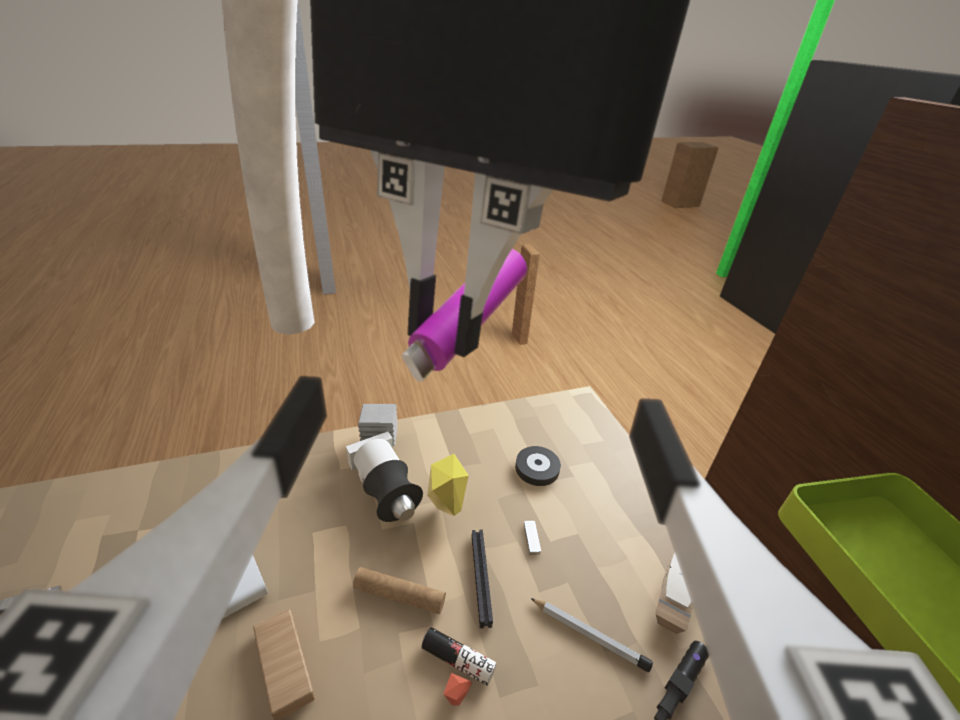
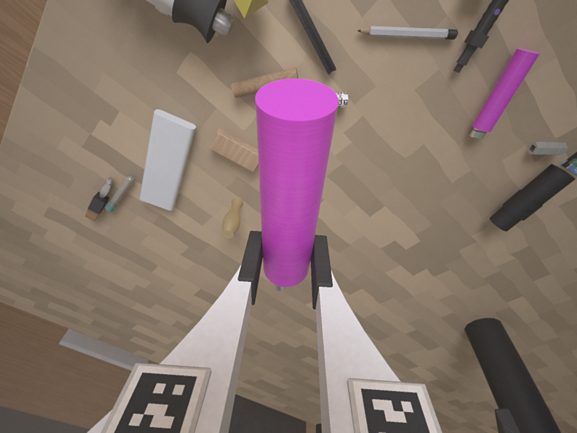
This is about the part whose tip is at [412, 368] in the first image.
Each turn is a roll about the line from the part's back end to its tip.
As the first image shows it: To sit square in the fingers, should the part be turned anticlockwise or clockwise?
clockwise
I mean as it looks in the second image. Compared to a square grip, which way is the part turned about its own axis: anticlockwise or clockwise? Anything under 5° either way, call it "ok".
clockwise
